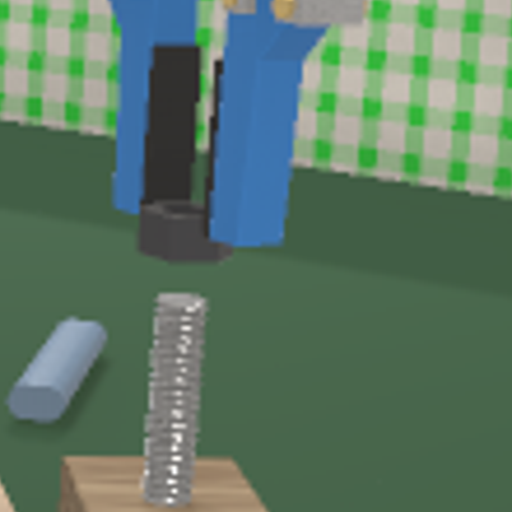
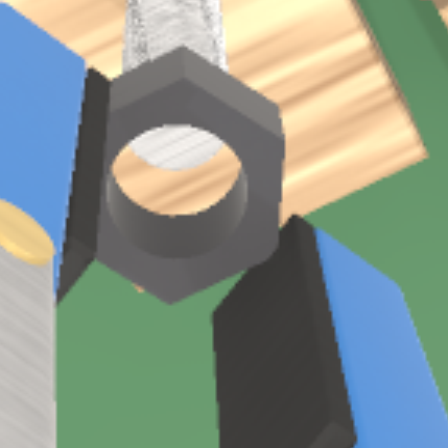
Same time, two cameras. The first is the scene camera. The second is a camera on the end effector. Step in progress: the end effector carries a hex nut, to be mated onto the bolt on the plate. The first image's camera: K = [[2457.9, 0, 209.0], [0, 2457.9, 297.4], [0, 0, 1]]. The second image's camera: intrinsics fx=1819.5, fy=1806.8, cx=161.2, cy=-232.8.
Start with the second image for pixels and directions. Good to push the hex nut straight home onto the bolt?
Yes. It's lined up and straight, so guide it straight on.

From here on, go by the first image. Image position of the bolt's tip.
[181, 298]

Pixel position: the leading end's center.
[185, 254]

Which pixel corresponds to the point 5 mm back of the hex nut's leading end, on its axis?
[187, 228]

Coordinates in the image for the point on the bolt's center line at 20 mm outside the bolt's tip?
[189, 194]

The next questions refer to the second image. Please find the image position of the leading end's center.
[175, 152]

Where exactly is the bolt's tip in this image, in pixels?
[175, 118]

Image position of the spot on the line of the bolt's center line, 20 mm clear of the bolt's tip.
[178, 210]

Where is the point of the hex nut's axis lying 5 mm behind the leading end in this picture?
[176, 175]

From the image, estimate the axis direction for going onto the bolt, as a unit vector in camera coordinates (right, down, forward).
[0.00, -0.15, 0.99]

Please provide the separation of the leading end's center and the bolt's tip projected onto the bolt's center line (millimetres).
8

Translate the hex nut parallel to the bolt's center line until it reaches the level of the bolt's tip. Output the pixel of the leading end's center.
[175, 116]

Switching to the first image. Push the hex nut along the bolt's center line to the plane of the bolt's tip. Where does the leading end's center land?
[181, 298]
